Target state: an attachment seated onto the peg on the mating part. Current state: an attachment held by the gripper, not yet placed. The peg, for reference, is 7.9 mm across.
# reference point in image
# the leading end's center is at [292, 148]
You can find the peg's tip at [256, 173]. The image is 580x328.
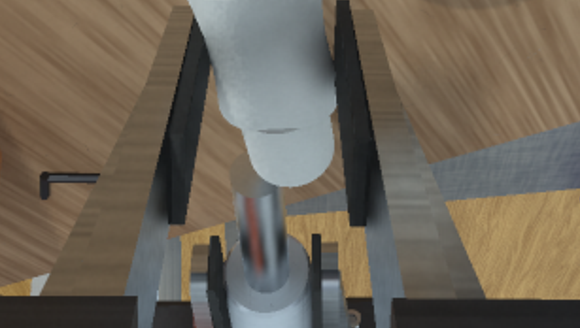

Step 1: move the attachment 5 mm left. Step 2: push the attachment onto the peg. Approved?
No. Swing the attachment's rear end 5° right, pivoting on its leading end. Then make that move, and guide it straight on.
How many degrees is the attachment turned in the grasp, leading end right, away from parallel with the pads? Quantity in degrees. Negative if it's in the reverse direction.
+8
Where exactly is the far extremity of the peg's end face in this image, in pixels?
[254, 148]
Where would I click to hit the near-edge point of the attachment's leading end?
[295, 187]
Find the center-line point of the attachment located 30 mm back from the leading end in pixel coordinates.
[263, 26]
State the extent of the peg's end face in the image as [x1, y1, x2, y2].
[229, 148, 283, 198]
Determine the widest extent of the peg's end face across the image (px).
54 px
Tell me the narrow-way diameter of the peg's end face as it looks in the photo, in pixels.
49 px
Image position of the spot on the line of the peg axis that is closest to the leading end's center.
[253, 149]
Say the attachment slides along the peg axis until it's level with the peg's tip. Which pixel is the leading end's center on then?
[293, 171]
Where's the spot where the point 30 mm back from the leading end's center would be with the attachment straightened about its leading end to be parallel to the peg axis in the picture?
[286, 25]
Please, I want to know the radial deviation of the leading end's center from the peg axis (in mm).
5 mm
